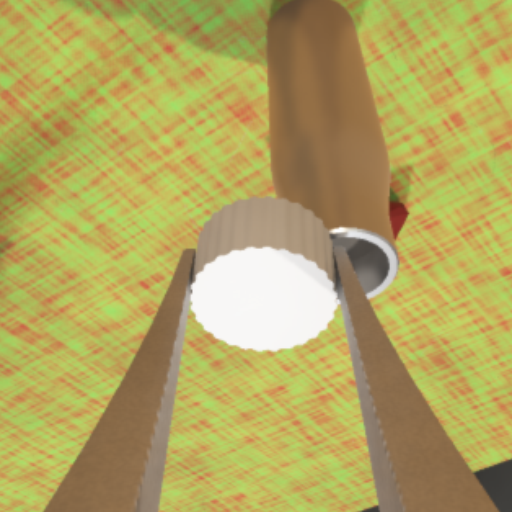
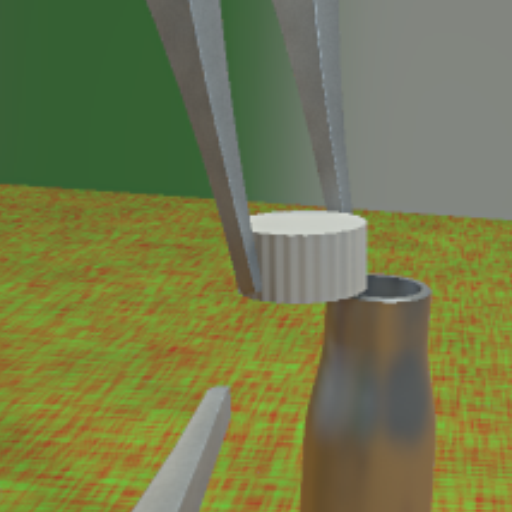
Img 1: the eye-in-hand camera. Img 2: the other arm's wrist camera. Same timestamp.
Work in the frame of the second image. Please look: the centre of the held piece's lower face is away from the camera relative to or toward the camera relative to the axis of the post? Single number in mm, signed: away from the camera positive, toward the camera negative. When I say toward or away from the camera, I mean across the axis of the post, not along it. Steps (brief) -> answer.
The second image: leading end at x=302, y=287, post at x=379, y=286
The first image: leading end at x=264, y=249, post at x=344, y=269
Let g be the gap along the axis, d the offset away from the second image's camera, and s the offset to the right in the second image
s ≈ -20.9 mm
In the second image it looks -1.4 mm out along the axis: 0.97 g + 0.25 d + 0.01 s = -1.4
In the first image it looks -19.5 mm across the axis (right is positive): 0.85 d + 0.53 s = -19.5
Solving: g = 1.3 mm, d = -9.9 mm
Answer: -9.9
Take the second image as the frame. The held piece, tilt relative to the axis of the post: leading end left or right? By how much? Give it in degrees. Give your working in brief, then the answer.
Leading end at x=302, y=287
10 mm back along its center line: x=301, y=250
If it were straight, that would be at x=304, y=250
The difference has a component of 2.3 px left
At about 3.77 px/mm, that's 2.3 / 3.77 = 0.6 mm
Its back end leans asin(0.6 / 10) = 3° that way, so its leading end points right
Answer: right, 3°
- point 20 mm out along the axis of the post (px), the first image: x=353, y=332
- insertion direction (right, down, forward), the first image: [0.00, -0.57, 0.82]
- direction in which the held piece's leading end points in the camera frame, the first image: [0.04, -0.53, 0.85]
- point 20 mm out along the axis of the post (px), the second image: x=383, y=215
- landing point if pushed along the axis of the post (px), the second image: x=301, y=291
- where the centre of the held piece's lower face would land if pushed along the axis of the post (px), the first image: x=264, y=245
